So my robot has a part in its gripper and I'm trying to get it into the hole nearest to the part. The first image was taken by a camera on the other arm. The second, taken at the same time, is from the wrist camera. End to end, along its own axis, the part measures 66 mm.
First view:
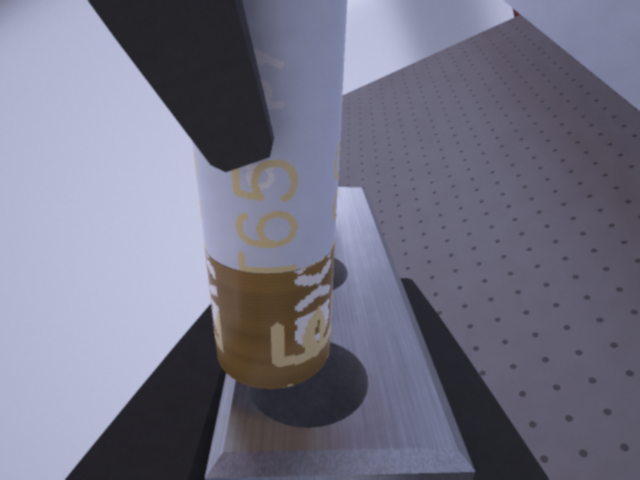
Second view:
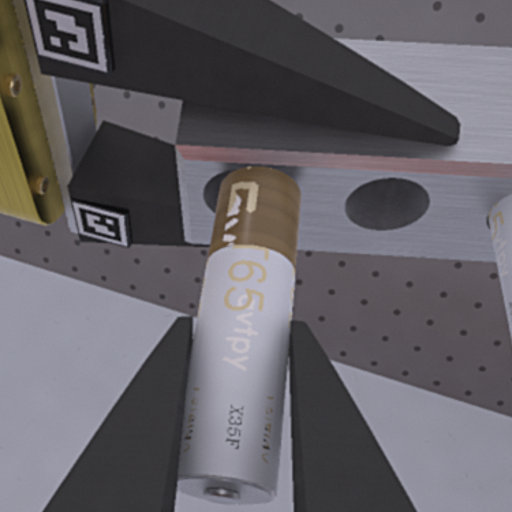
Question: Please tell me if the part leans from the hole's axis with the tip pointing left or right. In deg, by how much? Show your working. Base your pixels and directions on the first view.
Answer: Tip at [274, 346]
30 mm back along its center line: [268, 174]
If it were straight, that would be at [268, 170]
The difference has a component of 0.4 px right
At about 7.6 px/mm, that's 0.4 / 7.6 = 0.1 mm
Its back end leans asin(0.1 / 30) = 0° that way
Answer: 0 degrees
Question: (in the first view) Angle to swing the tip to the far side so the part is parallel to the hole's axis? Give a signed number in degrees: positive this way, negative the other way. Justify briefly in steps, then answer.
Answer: If it were straight, the part would be seen about 50° from end-on
It's seen about 47° from end-on
Its back end leans 50 - 47 = 3° to the near side, so its tip points to the far side
Answer: -3
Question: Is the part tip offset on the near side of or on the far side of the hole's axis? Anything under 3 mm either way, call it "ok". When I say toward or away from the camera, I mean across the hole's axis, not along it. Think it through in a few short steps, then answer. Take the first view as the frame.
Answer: The first view: tip at [274, 346], hole at [308, 377]
The second view: tip at [260, 193], hole at [243, 197]
Let g be the gap along the axis, d the offset away from the first view's camera, and s the offset to the right in the first view
s ≈ -5.5 mm
In the first view it looks 4.9 mm out along the axis: 0.72 g + 0.69 d + 0.04 s = 4.9
In the second view it looks 3.6 mm across the axis (right is positive): 1.0 d + 0.05 s = 3.6
Solving: g = 3.4 mm, d = 3.9 mm
Answer: far side
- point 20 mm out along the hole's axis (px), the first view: [309, 270]
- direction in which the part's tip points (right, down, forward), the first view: [-0.03, 0.87, 0.50]
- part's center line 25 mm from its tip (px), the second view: [248, 288]
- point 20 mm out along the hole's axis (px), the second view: [238, 268]
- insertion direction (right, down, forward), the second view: [0.07, -0.85, 0.53]
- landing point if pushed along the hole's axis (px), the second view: [261, 182]
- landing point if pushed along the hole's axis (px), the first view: [274, 361]
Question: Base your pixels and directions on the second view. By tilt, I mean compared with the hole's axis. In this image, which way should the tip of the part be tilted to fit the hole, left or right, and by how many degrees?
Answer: Left, 3 degrees
